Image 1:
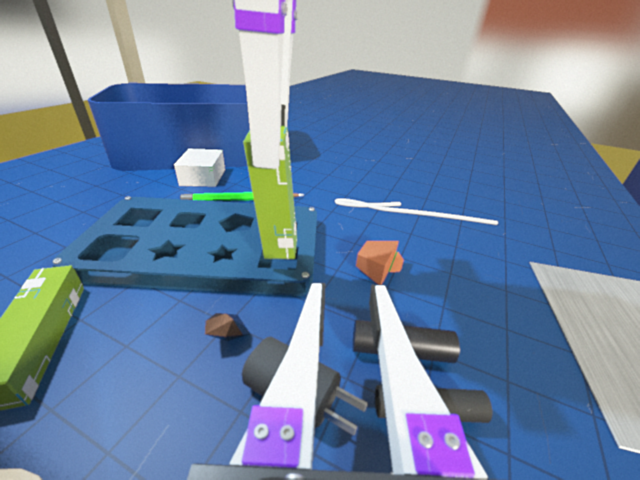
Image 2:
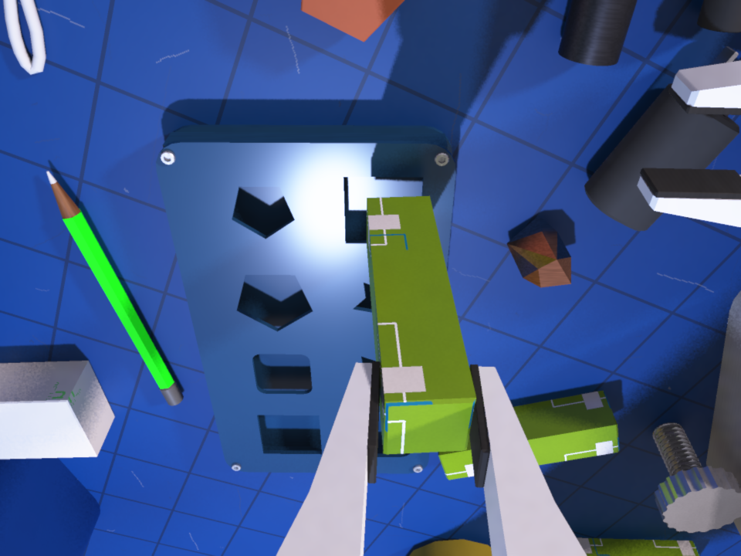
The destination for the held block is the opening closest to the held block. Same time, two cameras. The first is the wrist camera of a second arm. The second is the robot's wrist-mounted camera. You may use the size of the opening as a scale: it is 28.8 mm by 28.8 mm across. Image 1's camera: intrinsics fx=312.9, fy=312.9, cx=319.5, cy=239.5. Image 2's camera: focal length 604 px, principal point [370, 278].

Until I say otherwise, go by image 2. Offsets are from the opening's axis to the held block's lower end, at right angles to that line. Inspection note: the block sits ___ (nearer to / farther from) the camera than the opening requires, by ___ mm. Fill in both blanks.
Nearer to, 2.6 mm

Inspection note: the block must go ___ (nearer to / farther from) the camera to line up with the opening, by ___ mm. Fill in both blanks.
Farther from, 2.6 mm

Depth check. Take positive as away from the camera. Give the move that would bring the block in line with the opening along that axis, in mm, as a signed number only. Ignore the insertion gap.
+2.6

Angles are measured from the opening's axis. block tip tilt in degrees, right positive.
-3.6

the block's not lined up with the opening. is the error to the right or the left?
to the right

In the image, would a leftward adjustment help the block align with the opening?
Yes

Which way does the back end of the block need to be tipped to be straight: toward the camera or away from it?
The back end needs to be tipped toward the camera.
